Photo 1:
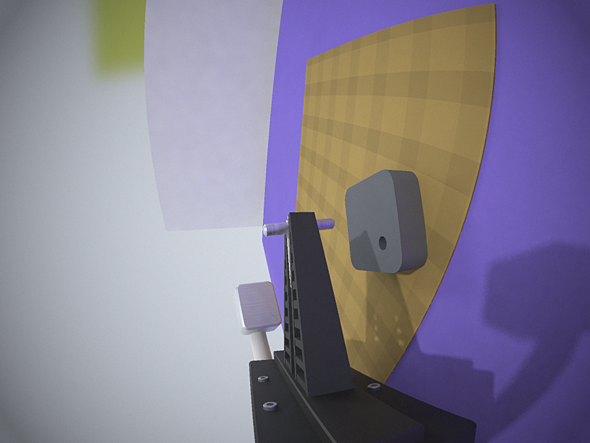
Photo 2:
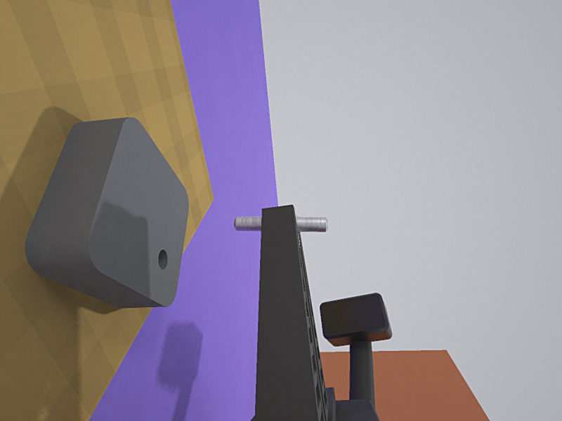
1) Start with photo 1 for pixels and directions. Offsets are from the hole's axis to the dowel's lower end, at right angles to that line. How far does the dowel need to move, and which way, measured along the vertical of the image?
11.3 mm toward the bottom
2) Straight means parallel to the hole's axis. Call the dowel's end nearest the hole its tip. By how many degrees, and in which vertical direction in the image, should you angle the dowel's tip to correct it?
3° down
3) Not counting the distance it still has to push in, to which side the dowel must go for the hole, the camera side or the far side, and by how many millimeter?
To the camera side, 2.0 mm.
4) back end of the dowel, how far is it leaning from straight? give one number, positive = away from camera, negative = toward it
-4°
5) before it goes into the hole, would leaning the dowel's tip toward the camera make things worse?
no
